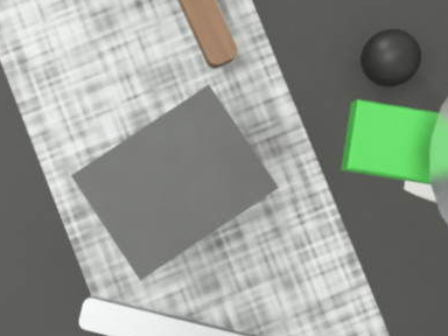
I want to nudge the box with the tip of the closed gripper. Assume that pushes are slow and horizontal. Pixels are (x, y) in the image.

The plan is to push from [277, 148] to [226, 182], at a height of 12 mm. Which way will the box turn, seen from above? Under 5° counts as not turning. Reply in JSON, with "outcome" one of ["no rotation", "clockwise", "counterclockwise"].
{"outcome": "clockwise"}

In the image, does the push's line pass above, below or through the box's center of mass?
Below it

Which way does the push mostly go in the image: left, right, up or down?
left
